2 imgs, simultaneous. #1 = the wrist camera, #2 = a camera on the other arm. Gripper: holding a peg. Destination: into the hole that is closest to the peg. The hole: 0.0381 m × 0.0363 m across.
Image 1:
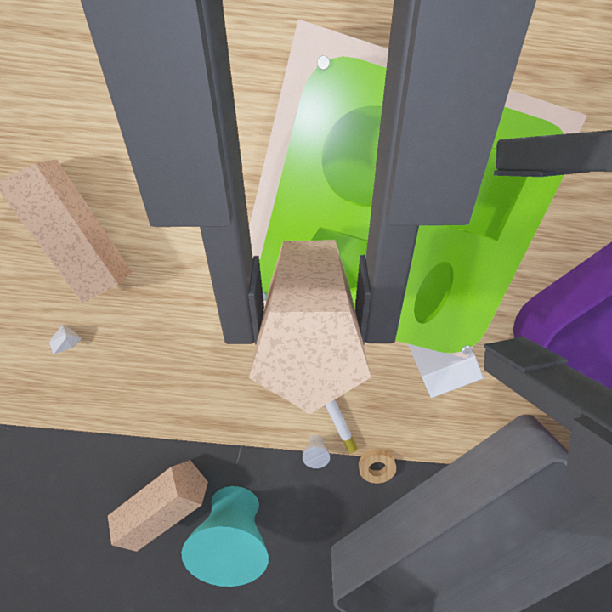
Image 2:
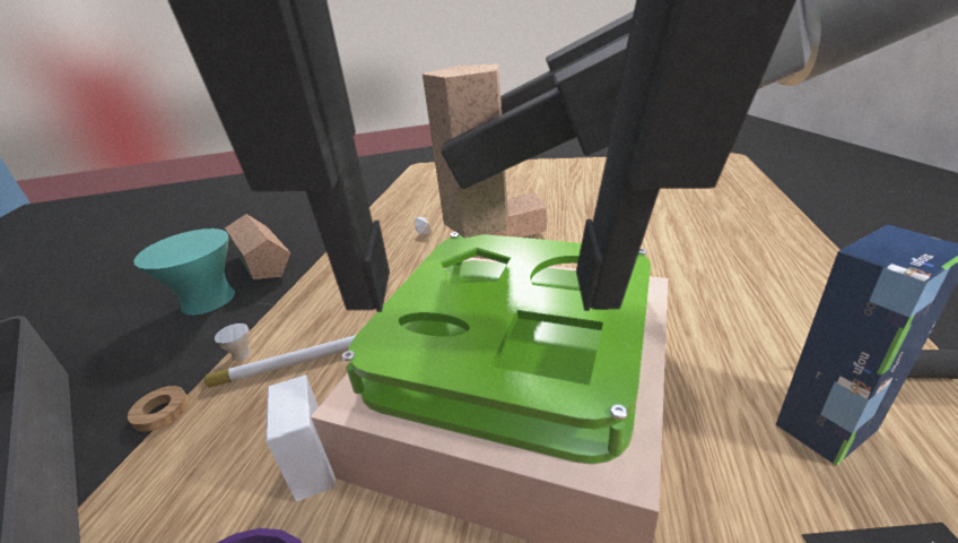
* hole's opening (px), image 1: (334, 266)
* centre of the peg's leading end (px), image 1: (309, 274)
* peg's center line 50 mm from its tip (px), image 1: (309, 321)
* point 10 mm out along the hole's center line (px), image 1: (335, 273)
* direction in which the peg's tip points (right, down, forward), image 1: [0.01, -0.40, 0.92]
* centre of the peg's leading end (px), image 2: (478, 222)
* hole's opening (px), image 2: (474, 265)
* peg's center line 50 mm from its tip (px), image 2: (469, 129)
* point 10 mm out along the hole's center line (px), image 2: (473, 249)
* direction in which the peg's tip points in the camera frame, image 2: [0.09, 0.85, 0.51]
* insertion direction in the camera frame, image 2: [0.09, 0.85, 0.51]
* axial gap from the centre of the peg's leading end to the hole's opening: 19.9 mm
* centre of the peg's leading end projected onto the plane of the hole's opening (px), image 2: (481, 254)
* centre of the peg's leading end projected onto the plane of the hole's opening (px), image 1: (309, 260)

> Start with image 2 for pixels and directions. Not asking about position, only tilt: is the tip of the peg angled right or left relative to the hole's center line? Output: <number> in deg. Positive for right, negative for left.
0

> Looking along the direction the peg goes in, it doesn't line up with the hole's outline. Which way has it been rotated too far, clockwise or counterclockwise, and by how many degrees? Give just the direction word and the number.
counterclockwise 16

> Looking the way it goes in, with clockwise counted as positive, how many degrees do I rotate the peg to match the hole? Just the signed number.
+16

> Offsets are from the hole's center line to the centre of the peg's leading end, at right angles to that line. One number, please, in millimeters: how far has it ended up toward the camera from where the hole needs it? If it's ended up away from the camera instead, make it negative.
-11.9 mm

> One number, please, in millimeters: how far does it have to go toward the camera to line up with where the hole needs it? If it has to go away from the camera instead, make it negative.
+11.9 mm
